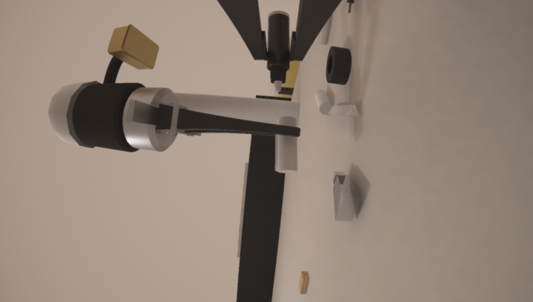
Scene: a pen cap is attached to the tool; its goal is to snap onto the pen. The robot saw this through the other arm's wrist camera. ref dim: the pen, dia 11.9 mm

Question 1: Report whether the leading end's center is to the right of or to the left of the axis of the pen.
Right
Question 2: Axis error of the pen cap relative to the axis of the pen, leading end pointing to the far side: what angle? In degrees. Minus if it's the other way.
12
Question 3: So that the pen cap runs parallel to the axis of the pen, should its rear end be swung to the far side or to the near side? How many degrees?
Far side, 12 deg
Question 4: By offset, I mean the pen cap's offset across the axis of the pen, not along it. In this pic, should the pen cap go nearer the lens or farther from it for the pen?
Nearer
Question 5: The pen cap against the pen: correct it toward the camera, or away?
toward the camera
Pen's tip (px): [277, 91]
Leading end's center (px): [287, 119]
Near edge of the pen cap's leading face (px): [287, 115]
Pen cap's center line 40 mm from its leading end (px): [287, 166]
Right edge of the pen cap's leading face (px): [296, 119]
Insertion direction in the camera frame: [0.03, -1.00, 0.03]
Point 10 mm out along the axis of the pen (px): [277, 104]
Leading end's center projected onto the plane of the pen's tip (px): [287, 102]
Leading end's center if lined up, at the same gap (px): [277, 111]
